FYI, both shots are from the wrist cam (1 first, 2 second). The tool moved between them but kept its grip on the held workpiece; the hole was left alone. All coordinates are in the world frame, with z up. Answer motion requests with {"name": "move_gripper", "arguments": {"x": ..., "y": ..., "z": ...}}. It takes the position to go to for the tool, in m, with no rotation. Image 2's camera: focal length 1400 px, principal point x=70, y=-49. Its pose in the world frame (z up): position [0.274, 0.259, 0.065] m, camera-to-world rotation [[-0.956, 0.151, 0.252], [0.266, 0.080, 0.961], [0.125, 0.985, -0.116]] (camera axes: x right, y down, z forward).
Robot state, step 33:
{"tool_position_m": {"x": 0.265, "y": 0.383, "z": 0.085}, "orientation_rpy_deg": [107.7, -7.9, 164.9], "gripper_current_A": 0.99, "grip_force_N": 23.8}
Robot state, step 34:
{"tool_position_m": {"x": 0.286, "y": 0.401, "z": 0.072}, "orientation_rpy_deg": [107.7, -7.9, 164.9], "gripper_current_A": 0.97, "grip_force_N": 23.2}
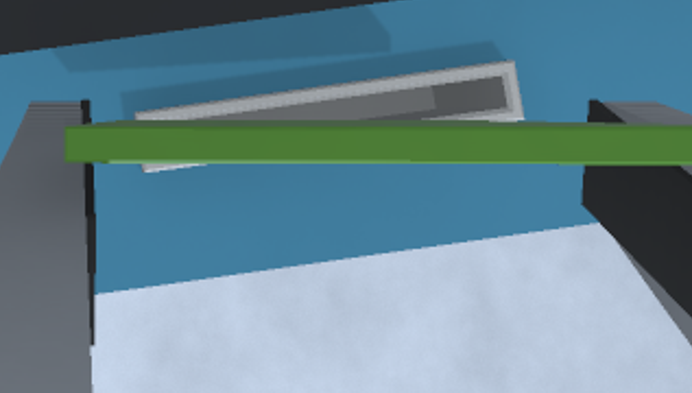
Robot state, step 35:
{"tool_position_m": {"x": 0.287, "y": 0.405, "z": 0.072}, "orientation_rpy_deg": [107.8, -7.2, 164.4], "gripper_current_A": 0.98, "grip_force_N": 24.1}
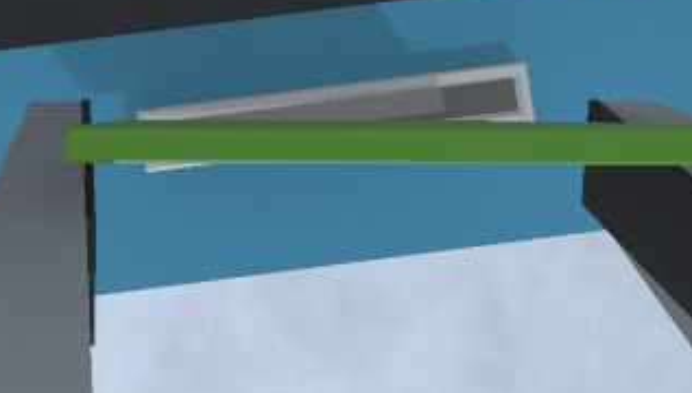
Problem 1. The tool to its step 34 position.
{"name": "move_gripper", "arguments": {"x": 0.286, "y": 0.401, "z": 0.072}}
